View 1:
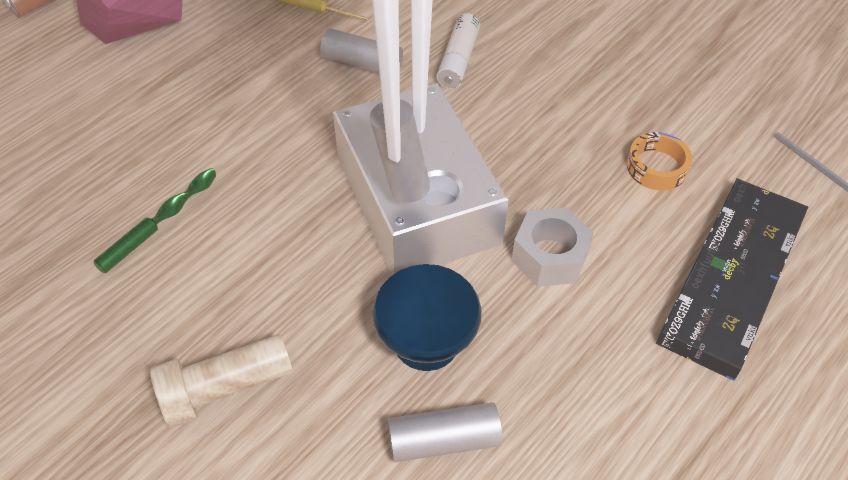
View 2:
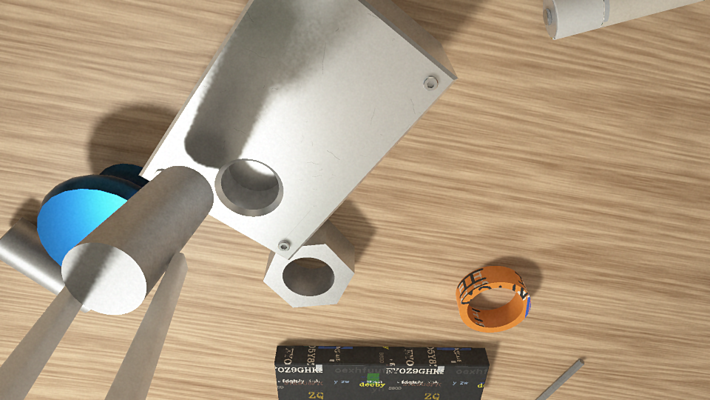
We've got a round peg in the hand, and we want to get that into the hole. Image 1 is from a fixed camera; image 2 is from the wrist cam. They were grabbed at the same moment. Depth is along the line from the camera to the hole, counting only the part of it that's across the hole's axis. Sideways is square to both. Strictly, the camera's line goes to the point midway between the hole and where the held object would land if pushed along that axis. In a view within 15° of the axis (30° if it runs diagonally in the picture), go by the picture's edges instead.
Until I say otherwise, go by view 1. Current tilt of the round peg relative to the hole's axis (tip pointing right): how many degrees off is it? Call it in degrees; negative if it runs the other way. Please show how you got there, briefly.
Tip at (410, 187)
20 mm back along its center line: (401, 155)
If it were straight, that would be at (409, 155)
The difference has a component of 8.1 px left
At about 2.41 px/mm, that's 8.1 / 2.41 = 3.4 mm
Its rear end leans asin(3.4 / 20) = 10° that way, so its tip points right
Answer: 10

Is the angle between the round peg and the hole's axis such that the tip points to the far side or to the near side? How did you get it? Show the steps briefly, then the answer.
Tip at (410, 187)
20 mm back along its center line: (401, 155)
If it were straight, that would be at (409, 155)
The difference has a component of 1.0 px to the far side
At about 1.77 px/mm, that's 1.0 / 1.77 = 0.6 mm
Its rear end leans asin(0.6 / 20) = 2° that way, so its tip points to the near side
Answer: near side

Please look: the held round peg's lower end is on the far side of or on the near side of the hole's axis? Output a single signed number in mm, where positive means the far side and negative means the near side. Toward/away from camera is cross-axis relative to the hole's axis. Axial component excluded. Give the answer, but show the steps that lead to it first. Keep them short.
View 1: tip at (410, 187), hole at (439, 187)
View 2: tip at (183, 194), hole at (249, 188)
Let g be the gap along the axis, d the offset away from view 1's camera, and s the offset to the right in view 1
s ≈ -12.9 mm
In view 1 it looks -0.2 mm out along the axis: 0.65 g + 0.76 d + 0.02 s = -0.2
In view 2 it looks 7.2 mm out along the axis: 0.56 g - 0.64 d + 0.52 s = 7.2
Solving: g = 12.6 mm, d = -10.7 mm
Answer: -10.7
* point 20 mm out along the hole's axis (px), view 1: (440, 157)
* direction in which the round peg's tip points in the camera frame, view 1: [0.16, 0.62, 0.77]
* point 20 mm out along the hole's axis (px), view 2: (236, 227)
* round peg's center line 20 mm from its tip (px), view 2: (153, 227)
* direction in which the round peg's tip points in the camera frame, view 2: [0.06, -0.41, 0.91]
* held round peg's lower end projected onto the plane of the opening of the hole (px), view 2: (195, 172)
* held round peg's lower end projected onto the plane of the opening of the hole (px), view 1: (410, 205)
